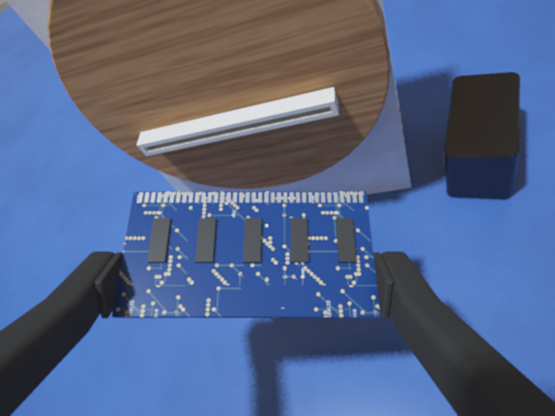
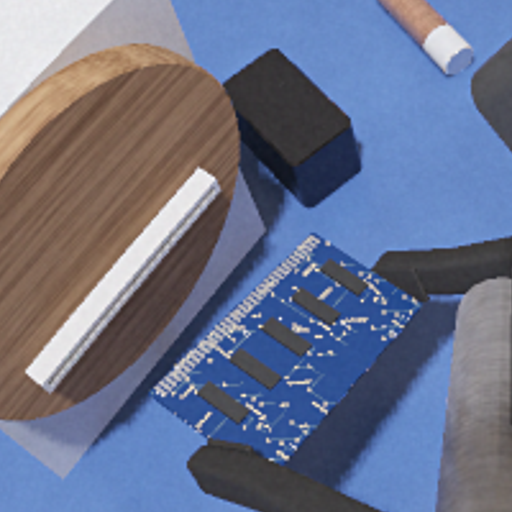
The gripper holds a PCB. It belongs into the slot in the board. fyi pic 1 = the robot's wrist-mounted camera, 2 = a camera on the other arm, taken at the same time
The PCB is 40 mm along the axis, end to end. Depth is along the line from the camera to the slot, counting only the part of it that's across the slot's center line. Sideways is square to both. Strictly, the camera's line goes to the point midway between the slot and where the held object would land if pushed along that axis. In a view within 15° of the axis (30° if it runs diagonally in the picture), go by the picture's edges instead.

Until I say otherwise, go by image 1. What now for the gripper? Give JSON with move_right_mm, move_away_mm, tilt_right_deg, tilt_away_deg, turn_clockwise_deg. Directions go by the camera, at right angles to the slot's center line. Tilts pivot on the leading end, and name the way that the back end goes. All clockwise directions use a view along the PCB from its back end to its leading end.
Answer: {"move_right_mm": -9.2, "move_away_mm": 6.3, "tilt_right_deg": -4, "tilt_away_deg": -6, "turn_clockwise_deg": -20}
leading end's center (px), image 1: (250, 192)
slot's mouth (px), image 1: (231, 131)
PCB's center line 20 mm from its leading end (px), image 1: (248, 250)
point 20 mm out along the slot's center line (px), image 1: (224, 173)
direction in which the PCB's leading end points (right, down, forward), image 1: [0.00, -0.89, 0.46]
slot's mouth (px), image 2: (132, 284)
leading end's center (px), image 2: (234, 308)
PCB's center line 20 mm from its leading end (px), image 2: (291, 348)
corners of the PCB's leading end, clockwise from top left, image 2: (152, 388), (309, 234), (309, 238), (152, 391)
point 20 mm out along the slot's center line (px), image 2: (182, 320)
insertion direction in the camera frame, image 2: [-0.83, -0.48, 0.28]
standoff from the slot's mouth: 31.2 mm
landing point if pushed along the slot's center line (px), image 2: (155, 254)
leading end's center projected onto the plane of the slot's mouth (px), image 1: (258, 123)
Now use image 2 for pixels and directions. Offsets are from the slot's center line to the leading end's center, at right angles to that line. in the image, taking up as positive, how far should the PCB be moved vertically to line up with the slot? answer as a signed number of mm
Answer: -11.1 mm
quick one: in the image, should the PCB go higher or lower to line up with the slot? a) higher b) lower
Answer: b
